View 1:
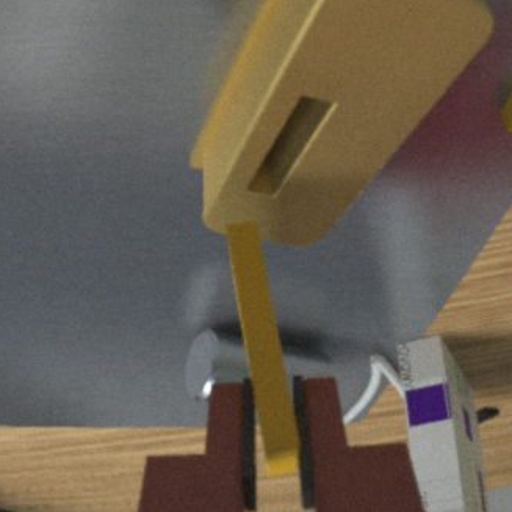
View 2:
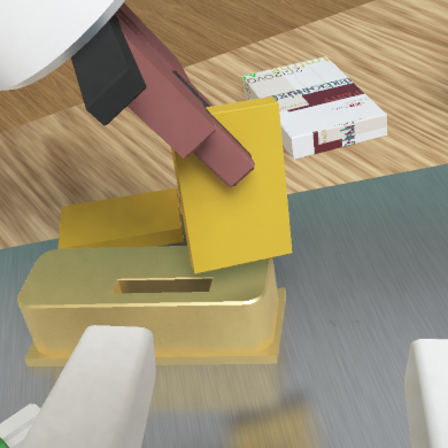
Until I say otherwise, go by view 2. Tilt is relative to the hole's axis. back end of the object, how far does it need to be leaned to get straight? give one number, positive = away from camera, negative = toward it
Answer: -8°
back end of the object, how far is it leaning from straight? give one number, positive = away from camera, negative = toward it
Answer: +8°
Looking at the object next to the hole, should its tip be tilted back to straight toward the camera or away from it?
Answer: Its tip should be tilted back away from the camera.
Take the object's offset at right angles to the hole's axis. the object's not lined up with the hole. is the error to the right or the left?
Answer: to the right
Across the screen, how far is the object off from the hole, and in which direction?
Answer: 27.5 mm to the right
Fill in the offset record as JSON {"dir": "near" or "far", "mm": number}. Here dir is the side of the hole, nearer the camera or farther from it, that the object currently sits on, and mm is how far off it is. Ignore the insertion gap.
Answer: {"dir": "near", "mm": 8.0}
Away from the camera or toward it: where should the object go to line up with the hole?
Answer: Away from it
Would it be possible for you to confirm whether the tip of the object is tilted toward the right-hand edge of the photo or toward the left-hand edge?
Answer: It is tilted toward the left-hand edge.
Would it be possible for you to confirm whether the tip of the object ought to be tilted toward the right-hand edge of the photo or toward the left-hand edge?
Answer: It ought to be tilted toward the right-hand edge.
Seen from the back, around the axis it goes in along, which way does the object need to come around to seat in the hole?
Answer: Clockwise
